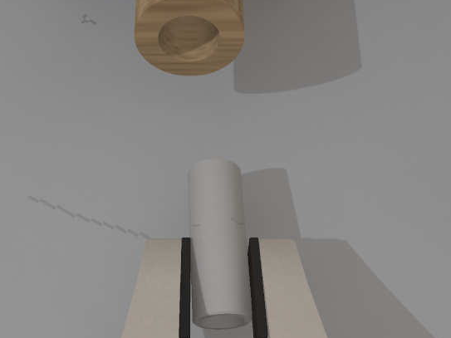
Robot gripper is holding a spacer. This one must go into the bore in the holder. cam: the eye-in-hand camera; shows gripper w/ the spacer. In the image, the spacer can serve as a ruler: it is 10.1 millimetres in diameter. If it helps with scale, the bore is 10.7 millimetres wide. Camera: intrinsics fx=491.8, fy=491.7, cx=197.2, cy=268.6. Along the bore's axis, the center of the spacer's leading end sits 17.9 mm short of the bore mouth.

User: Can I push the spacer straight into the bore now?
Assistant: No. Tilt the spacer's rear end 2 degrees left and 6 degrees to the far side, pivoting on its tip. Shift the spacer 4.4 mm left and 14.6 mm to the near side. Then guide it straight in.
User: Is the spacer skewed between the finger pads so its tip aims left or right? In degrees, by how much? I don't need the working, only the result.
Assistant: Left, 2 degrees
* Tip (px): (214, 174)
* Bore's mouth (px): (189, 39)
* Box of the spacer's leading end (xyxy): [187, 158, 240, 188]
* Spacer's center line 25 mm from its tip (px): (221, 299)
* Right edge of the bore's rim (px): (220, 39)
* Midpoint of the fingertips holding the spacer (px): (219, 246)
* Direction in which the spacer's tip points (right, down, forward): [-0.04, -0.93, 0.38]
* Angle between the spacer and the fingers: 16 degrees
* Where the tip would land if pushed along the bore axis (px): (213, 93)
